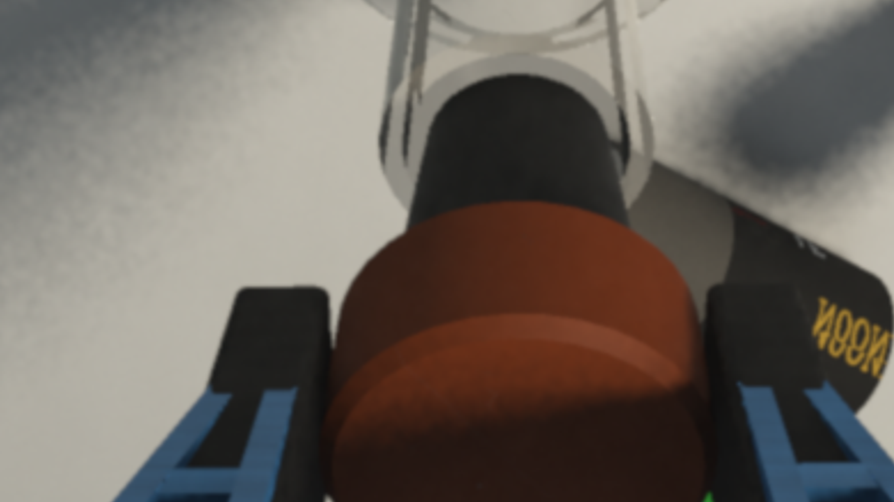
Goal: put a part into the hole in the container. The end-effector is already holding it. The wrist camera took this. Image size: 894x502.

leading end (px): x=517, y=148
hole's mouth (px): x=516, y=148
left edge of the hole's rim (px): x=402, y=149
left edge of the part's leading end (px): x=426, y=148
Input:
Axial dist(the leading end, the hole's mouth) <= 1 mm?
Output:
yes
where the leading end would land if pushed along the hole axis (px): x=517, y=146
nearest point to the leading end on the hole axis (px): x=516, y=149
